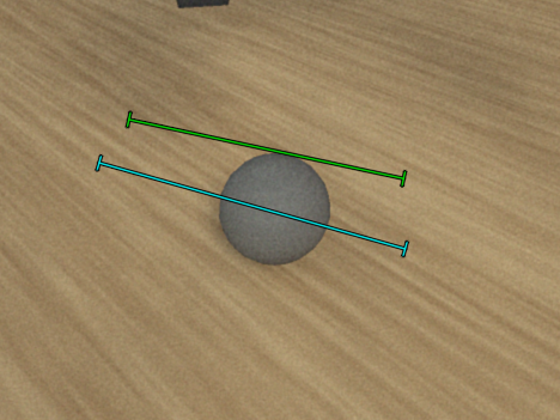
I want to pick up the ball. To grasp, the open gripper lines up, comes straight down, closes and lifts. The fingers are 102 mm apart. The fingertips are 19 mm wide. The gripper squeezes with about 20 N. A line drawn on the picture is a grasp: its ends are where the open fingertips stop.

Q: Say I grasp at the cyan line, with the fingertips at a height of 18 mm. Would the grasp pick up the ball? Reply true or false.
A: true
